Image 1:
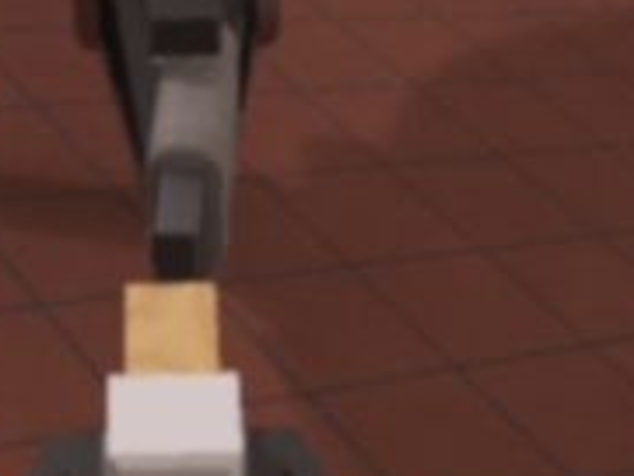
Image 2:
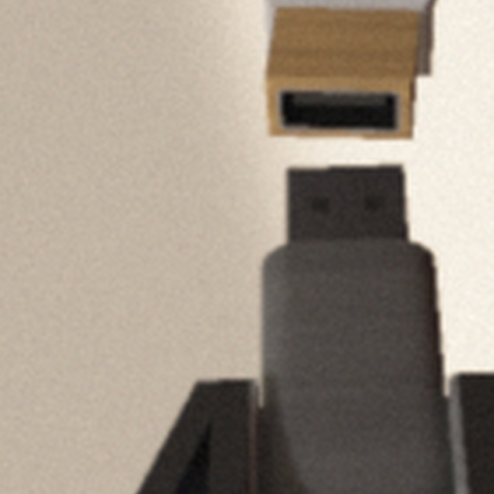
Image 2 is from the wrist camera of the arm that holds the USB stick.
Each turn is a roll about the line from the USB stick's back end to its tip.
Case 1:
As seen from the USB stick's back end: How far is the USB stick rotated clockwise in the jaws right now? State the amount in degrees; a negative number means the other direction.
0
